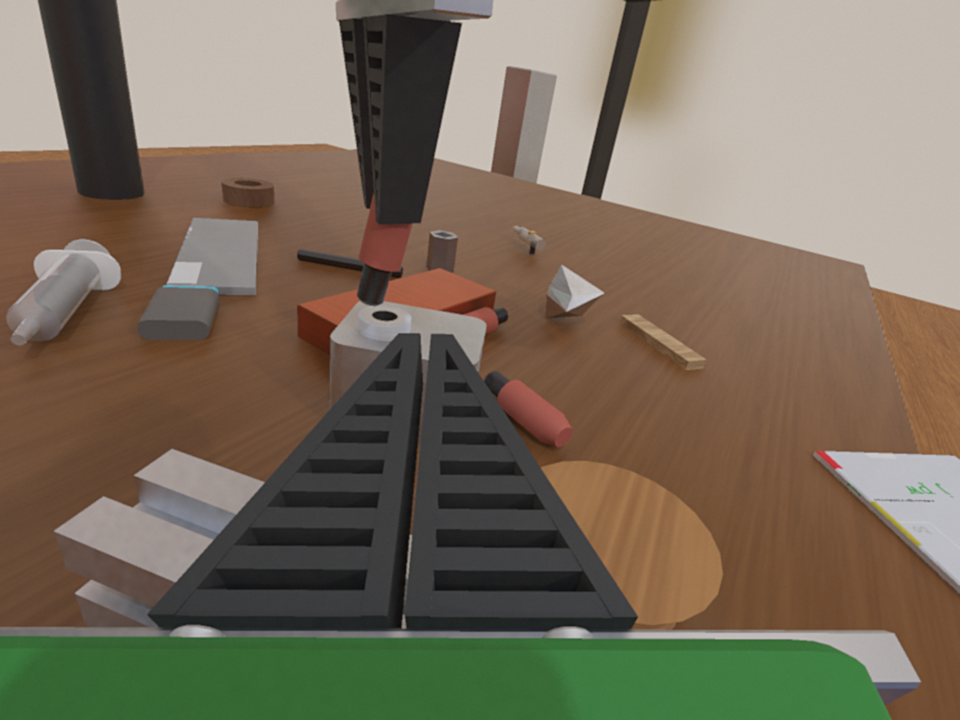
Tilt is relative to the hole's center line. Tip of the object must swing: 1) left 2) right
2

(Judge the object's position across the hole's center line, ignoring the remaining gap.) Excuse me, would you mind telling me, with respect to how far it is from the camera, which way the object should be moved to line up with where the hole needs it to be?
Farther from the camera

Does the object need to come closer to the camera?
No.

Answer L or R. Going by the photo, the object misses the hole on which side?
L
